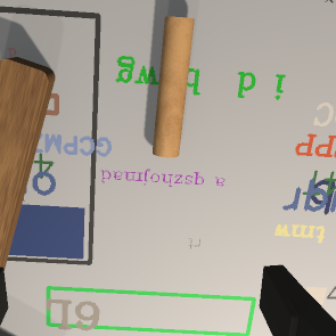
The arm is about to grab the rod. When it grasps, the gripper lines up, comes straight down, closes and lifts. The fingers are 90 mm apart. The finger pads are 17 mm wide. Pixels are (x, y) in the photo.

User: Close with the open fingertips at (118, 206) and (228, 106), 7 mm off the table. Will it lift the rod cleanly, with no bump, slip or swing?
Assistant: No
